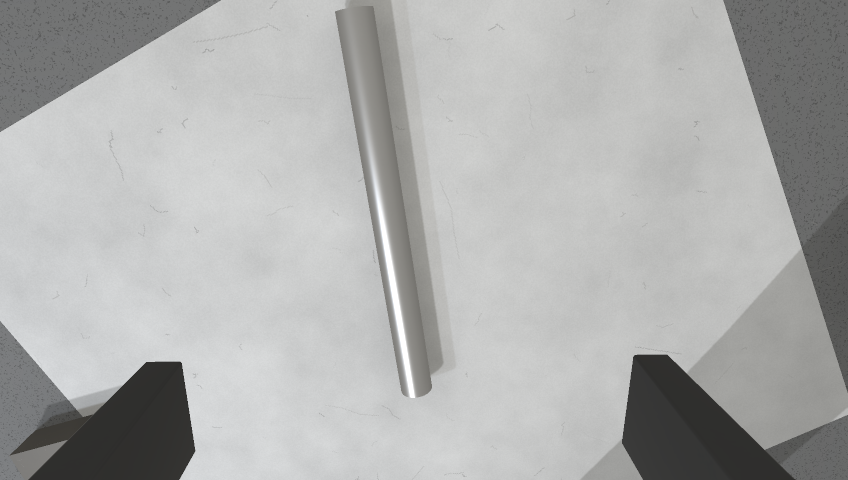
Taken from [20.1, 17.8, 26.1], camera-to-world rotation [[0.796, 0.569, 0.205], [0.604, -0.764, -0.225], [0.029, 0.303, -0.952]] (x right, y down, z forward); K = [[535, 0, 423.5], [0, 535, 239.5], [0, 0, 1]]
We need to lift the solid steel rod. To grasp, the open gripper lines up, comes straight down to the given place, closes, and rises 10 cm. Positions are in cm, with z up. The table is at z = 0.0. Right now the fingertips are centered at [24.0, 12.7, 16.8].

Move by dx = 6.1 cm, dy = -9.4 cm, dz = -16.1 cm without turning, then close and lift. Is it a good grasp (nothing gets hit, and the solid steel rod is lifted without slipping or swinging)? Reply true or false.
false

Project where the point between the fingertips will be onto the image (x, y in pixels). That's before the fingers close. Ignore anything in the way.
[395, 404]

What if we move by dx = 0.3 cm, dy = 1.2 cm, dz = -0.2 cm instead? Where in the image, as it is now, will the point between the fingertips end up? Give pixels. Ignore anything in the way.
[460, 364]

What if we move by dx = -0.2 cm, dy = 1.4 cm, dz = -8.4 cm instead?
[427, 227]
